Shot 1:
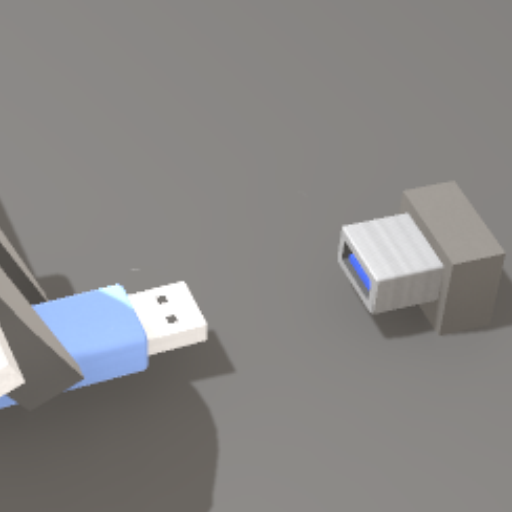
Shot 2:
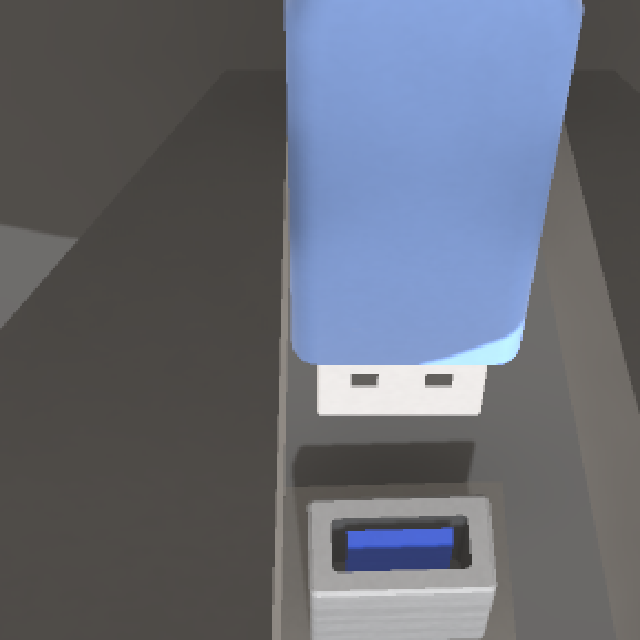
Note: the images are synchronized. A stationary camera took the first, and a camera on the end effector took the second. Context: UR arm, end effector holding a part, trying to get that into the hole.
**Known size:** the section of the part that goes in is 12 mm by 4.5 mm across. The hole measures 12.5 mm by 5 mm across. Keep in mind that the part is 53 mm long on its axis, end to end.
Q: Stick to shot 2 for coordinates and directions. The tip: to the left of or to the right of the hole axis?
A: left
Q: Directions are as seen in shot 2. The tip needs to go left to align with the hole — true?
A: no
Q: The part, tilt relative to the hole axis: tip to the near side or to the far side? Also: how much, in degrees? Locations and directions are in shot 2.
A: near side, 4 degrees
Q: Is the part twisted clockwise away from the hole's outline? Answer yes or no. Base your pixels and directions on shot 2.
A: Yes
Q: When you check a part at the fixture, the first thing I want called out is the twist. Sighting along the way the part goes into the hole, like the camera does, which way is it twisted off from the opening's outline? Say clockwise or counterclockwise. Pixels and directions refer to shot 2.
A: clockwise
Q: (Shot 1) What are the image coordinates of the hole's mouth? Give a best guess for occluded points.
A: (356, 270)
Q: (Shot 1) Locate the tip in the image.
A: (195, 310)
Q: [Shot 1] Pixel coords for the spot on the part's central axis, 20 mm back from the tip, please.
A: (92, 336)
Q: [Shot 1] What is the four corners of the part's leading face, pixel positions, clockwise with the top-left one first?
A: (184, 280), (207, 323), (207, 340), (184, 297)
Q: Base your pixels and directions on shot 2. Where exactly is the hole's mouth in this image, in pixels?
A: (401, 543)
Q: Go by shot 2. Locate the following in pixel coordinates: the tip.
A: (397, 389)
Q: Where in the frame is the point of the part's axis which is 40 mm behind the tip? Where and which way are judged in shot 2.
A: (424, 53)
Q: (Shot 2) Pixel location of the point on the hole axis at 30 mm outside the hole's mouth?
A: (415, 408)
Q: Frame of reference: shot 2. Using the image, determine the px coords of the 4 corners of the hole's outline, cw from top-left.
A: (330, 519), (468, 515), (472, 568), (332, 572)
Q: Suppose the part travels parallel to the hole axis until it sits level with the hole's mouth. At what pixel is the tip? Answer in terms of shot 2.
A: (384, 544)
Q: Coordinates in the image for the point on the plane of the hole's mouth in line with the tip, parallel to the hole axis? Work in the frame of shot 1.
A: (359, 275)
